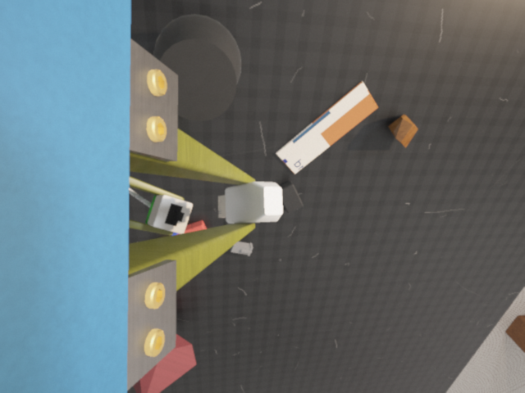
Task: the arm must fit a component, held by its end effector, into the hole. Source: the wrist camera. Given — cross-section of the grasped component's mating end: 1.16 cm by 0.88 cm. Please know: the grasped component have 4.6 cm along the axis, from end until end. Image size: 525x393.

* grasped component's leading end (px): (223, 207)
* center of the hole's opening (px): (173, 214)
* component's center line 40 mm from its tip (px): (265, 201)
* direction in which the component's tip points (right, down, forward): [-0.56, 0.09, 0.82]
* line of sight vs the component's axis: 27 degrees
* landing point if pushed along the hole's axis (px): (207, 206)
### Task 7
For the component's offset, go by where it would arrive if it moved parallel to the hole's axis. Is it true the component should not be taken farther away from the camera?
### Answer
Yes
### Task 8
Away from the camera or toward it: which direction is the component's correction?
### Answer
Toward the camera.
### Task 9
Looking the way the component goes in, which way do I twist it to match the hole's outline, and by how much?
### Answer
Clockwise, 18°
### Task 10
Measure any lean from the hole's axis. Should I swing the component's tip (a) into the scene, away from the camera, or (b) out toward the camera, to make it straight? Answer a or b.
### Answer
a
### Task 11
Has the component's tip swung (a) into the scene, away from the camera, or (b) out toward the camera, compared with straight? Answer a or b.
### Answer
b
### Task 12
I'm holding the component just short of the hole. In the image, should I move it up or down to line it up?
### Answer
down
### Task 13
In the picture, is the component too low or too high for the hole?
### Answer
It's too high in the picture.
